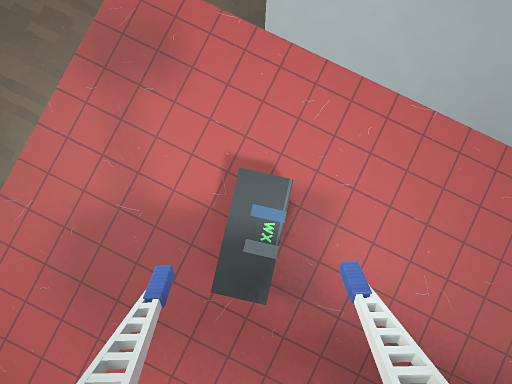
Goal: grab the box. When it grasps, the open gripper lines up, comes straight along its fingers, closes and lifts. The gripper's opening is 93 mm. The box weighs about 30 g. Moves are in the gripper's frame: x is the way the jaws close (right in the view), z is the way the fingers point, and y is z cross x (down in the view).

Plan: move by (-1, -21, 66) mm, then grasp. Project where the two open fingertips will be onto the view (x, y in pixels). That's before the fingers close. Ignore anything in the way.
(189, 179) and (316, 176)

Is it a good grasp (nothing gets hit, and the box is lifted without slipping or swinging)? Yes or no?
Yes

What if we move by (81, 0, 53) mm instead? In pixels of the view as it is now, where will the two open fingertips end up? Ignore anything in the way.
(303, 211) and (430, 208)

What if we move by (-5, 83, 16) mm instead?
(192, 327) and (311, 324)

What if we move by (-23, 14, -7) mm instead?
(135, 297) and (299, 293)

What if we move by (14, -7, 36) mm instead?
(207, 219) and (347, 216)
